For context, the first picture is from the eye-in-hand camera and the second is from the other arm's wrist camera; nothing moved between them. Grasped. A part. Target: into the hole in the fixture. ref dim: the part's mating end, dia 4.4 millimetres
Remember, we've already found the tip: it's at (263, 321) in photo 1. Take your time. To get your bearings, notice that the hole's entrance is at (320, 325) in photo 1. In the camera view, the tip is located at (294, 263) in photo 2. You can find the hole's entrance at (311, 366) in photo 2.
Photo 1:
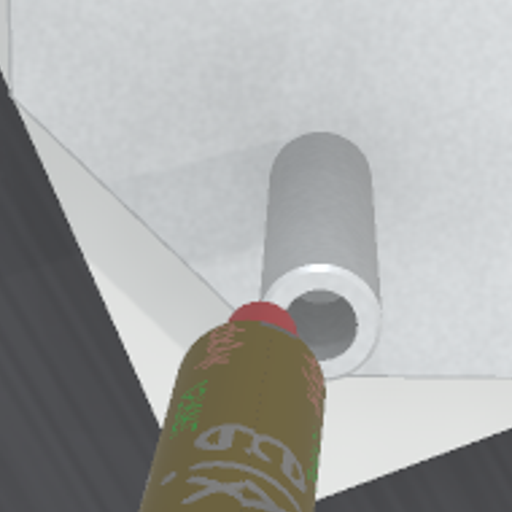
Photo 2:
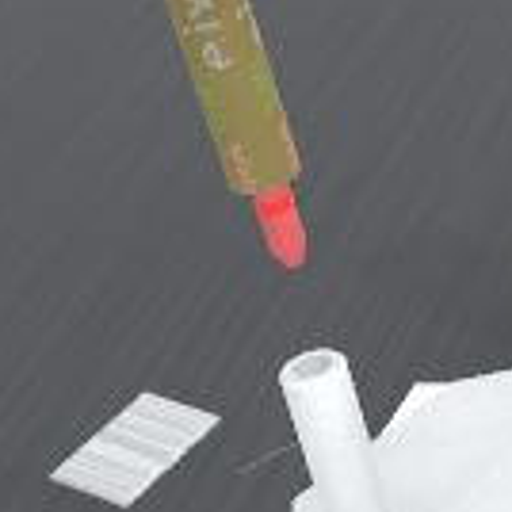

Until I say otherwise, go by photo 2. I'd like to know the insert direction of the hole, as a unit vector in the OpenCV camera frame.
[0.23, 0.74, 0.63]
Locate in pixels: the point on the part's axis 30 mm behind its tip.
(211, 14)
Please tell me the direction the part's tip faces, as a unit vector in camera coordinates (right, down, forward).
[0.26, 0.76, 0.60]
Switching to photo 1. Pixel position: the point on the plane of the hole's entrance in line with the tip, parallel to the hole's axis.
(268, 262)
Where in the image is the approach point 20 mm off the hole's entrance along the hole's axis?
(319, 450)
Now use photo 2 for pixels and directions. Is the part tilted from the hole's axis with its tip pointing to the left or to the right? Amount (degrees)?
right, 1°
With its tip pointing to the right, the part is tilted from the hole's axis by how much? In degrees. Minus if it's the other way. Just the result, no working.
1
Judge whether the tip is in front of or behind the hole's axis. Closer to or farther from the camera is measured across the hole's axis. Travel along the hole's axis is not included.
behind
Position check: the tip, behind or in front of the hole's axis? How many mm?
behind, 5 mm
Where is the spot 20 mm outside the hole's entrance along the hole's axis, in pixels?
(264, 215)
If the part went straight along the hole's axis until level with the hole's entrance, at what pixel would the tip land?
(318, 342)
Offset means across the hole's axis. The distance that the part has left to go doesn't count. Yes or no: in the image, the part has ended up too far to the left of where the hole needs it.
No
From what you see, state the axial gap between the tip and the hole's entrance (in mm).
11 mm
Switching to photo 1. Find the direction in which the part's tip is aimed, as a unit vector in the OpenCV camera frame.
[0.07, -0.20, 0.98]
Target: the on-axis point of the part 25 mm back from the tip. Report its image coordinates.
(229, 500)
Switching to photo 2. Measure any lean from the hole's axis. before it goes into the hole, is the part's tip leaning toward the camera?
yes
